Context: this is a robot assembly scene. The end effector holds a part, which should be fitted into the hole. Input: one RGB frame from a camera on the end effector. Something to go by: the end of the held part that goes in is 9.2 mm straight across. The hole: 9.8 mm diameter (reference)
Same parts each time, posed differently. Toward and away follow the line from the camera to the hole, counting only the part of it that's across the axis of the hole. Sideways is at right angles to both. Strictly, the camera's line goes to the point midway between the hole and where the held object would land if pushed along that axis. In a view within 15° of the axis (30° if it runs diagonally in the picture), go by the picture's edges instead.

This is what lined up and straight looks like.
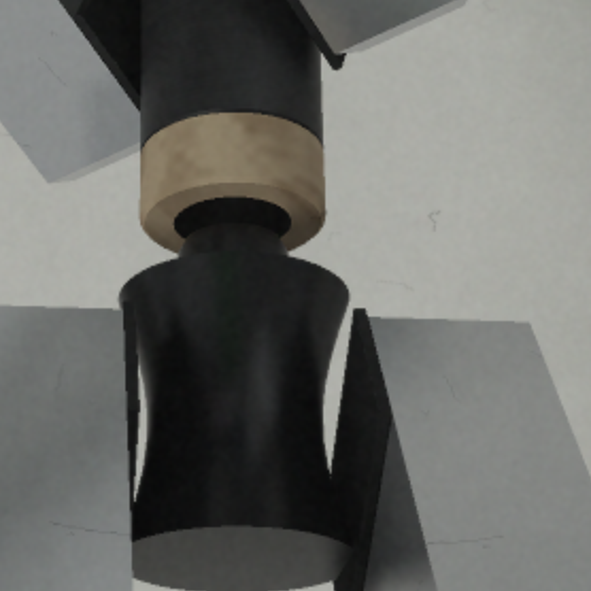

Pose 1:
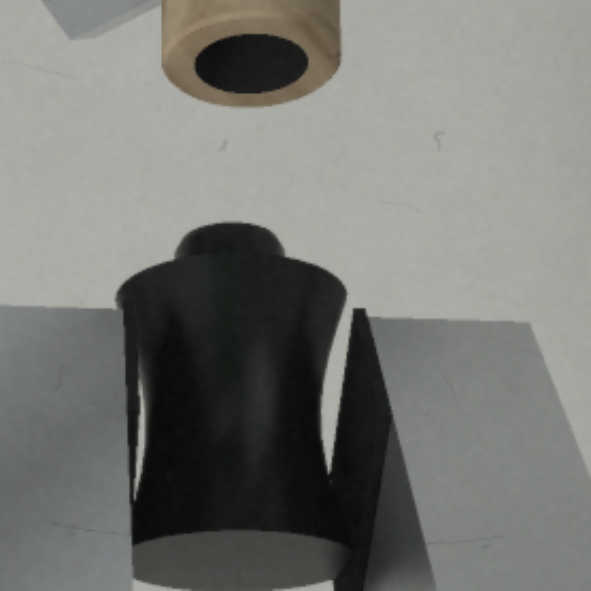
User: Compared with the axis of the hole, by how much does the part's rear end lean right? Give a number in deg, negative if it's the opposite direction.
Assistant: 0
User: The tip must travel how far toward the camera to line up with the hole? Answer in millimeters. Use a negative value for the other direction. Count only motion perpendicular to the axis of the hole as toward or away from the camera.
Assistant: 0
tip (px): [229, 243]

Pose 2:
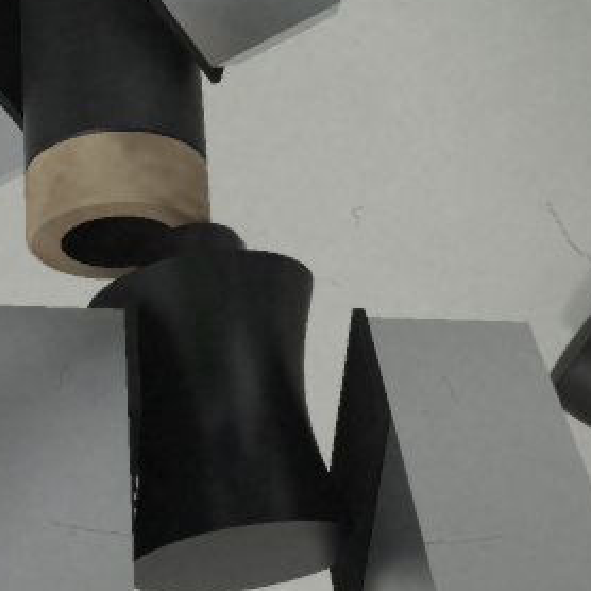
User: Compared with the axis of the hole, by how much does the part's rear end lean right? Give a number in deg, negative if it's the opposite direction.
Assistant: 6
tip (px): [189, 245]

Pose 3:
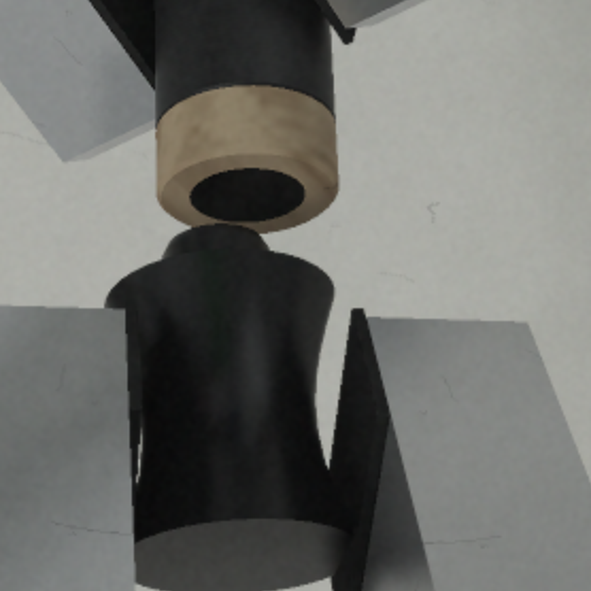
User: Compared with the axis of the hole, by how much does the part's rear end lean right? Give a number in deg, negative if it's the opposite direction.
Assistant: 3
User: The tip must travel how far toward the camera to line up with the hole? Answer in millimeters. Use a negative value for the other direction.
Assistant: -1
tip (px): [215, 246]

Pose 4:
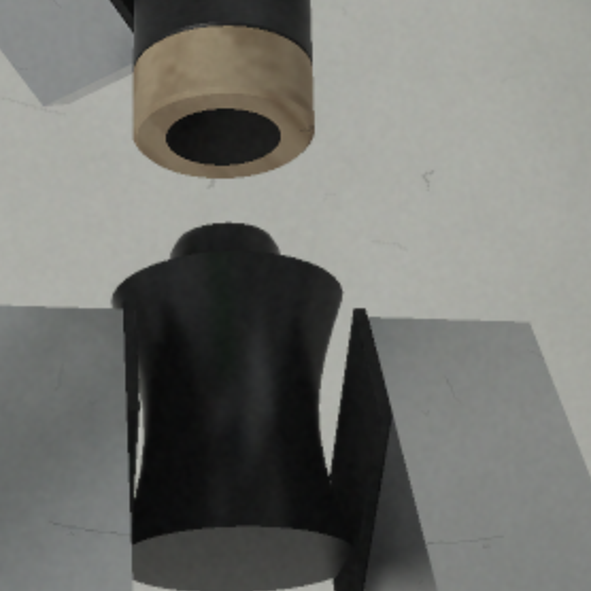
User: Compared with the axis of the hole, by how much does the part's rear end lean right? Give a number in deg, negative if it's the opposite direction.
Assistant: 1
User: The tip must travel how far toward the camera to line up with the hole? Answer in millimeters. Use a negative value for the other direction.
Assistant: 0
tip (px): [224, 244]

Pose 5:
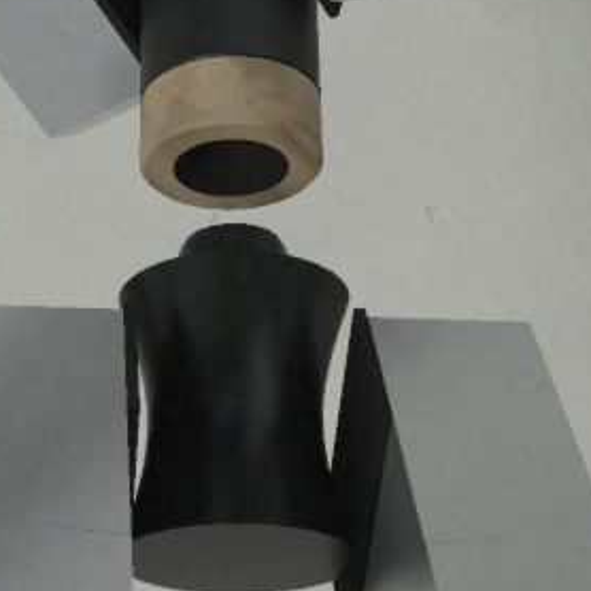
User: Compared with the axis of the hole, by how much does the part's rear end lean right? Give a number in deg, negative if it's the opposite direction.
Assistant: 0
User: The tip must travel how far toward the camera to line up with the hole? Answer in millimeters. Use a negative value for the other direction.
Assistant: 0
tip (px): [232, 245]

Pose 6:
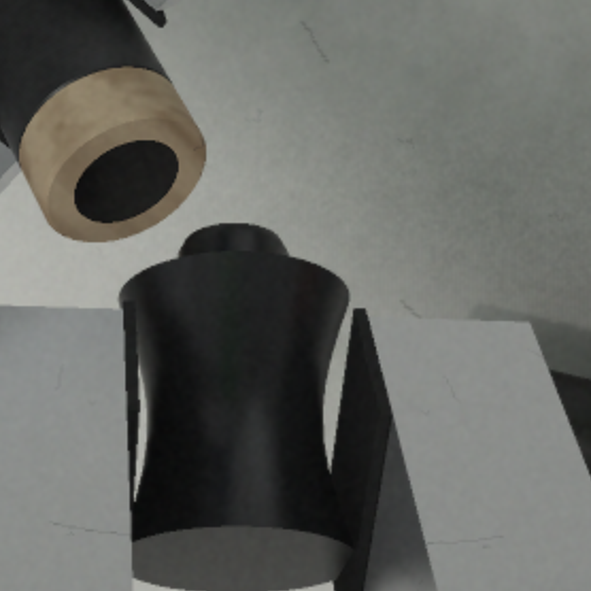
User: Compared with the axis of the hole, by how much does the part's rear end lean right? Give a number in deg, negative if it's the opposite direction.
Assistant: -26
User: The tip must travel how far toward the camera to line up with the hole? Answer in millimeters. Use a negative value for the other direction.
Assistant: 0
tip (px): [232, 244]

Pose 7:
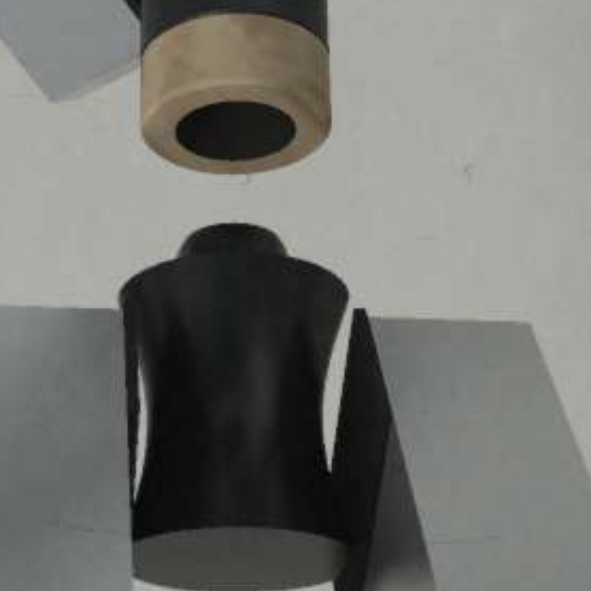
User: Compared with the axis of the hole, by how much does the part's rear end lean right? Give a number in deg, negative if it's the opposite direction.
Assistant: 0
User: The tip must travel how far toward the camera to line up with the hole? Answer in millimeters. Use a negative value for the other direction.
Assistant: 7
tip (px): [232, 244]
